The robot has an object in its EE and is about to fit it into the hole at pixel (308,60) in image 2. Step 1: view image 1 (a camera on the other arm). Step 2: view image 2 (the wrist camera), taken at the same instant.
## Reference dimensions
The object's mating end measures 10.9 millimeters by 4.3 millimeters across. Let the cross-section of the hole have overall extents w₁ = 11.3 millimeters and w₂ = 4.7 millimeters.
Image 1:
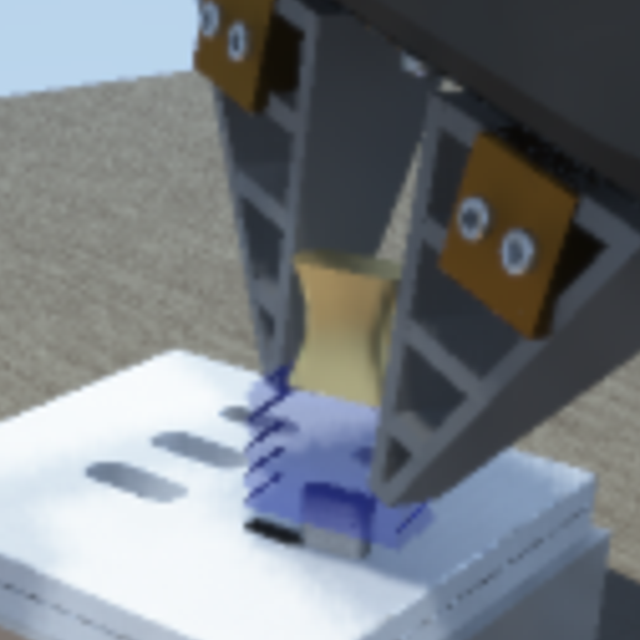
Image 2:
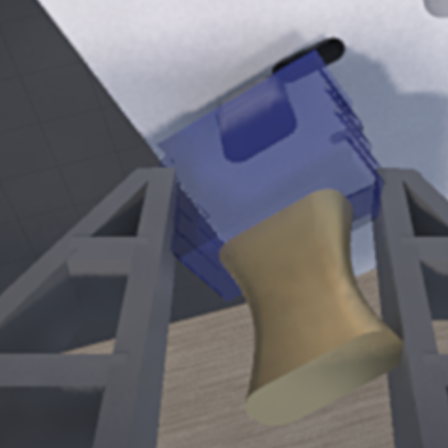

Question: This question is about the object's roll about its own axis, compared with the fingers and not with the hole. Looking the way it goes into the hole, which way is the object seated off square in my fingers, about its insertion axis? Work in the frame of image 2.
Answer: Counterclockwise
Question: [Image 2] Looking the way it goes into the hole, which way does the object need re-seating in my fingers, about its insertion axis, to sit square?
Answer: Clockwise
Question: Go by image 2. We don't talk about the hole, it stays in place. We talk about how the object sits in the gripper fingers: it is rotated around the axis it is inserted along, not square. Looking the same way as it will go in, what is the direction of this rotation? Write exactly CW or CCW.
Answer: CCW
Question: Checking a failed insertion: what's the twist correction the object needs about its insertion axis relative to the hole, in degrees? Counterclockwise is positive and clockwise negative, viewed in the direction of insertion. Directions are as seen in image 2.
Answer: -7°
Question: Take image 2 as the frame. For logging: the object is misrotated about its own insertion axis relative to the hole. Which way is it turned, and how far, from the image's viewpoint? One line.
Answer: counterclockwise 7 degrees
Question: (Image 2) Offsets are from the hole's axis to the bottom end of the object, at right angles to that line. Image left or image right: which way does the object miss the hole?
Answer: Image left
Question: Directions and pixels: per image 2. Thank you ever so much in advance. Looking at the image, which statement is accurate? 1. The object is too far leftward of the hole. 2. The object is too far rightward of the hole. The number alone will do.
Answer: 1
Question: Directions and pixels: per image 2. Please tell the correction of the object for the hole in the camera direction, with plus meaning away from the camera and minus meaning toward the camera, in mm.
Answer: -2 mm
